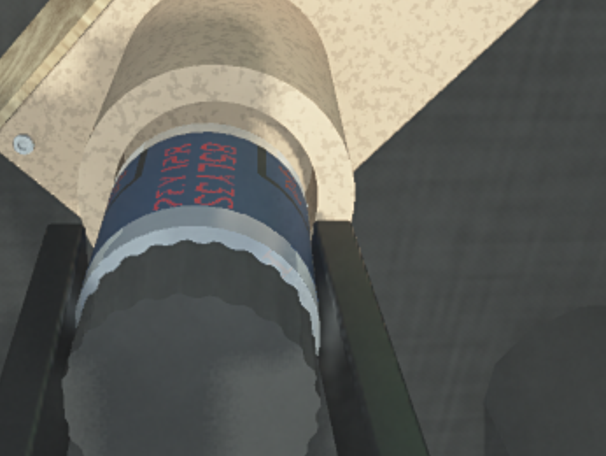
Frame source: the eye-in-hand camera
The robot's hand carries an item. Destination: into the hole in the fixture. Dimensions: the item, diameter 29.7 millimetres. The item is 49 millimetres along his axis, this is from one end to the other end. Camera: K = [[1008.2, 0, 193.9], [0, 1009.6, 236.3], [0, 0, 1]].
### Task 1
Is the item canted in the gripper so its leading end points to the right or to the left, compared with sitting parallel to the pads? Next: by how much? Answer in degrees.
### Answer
3° right
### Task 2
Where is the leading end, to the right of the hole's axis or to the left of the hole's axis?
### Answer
left
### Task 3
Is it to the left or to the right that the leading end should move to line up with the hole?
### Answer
right
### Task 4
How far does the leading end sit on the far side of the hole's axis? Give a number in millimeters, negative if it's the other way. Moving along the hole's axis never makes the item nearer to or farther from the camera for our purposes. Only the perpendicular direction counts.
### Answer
0.1
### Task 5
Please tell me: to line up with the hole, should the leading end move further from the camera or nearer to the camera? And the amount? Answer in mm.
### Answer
0.1 mm nearer
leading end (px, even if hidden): (208, 210)
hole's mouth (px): (215, 199)
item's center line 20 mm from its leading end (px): (202, 275)
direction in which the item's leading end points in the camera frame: [0.05, -0.46, 0.89]
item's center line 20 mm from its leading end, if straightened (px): (202, 274)
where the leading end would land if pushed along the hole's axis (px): (209, 198)
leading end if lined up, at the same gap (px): (214, 210)
